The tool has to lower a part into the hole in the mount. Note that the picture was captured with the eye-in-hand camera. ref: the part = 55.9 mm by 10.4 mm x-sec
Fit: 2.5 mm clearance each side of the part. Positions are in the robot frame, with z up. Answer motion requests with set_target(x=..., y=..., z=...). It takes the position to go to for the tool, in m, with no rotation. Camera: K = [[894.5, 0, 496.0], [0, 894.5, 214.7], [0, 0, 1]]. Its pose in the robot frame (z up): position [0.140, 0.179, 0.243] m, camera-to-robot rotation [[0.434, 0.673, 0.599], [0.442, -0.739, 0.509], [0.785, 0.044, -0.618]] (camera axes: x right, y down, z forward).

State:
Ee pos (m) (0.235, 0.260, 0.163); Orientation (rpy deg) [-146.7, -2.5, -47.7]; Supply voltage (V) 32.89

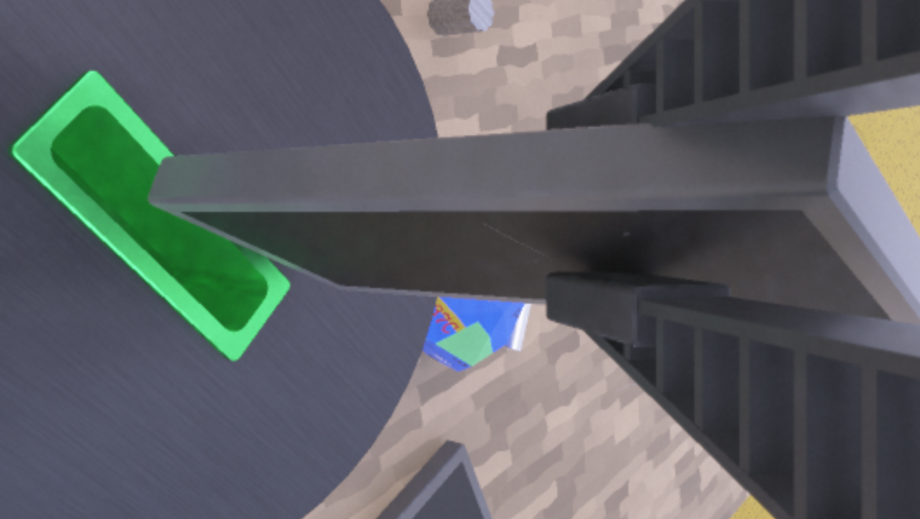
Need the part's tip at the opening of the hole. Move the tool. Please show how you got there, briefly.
Now at (0.235, 0.260, 0.163)
Move by (-0.011, -0.010, -0.012)
x: 0.235 - 0.011 = 0.224
y: 0.260 - 0.010 = 0.250
z: 0.163 - 0.012 = 0.151
Answer: set_target(x=0.224, y=0.250, z=0.151)

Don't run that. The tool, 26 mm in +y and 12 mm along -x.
set_target(x=0.223, y=0.286, z=0.163)

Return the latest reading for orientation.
[-146.7, -2.5, -47.7]
